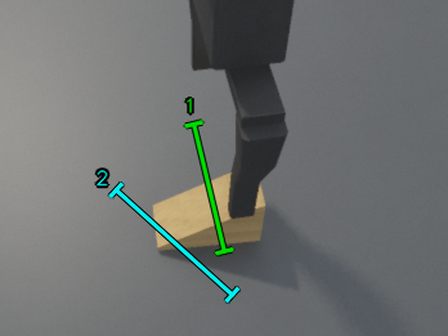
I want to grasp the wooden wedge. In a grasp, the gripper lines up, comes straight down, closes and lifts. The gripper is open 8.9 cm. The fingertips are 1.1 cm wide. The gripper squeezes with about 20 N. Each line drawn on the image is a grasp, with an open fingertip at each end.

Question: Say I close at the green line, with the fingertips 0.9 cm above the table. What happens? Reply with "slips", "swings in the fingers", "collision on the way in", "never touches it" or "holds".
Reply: holds
